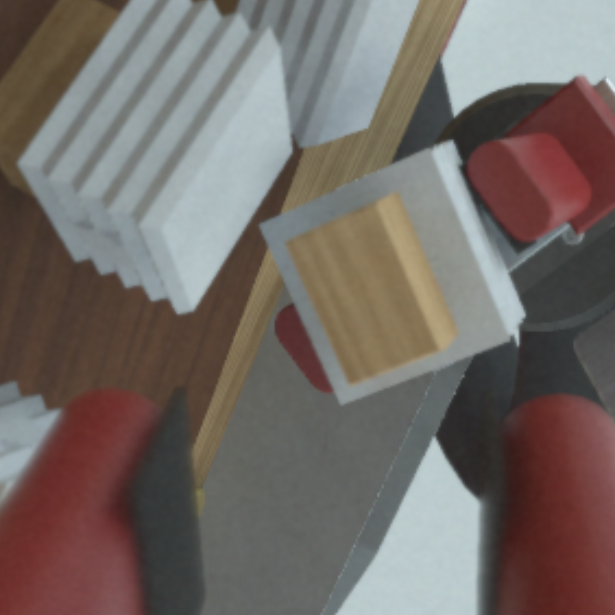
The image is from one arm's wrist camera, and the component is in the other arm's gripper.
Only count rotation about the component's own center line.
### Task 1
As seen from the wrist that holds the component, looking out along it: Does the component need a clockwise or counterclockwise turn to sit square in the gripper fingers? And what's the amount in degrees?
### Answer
15.3° clockwise
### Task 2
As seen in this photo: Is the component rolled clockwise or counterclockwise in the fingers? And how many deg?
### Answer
15.3° clockwise
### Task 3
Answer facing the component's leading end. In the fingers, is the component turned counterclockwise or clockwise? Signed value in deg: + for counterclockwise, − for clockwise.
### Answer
-15.3
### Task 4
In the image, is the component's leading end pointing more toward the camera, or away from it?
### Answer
toward
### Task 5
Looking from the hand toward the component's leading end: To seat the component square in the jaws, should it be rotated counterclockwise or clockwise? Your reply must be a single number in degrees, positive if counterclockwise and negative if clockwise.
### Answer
-15.3
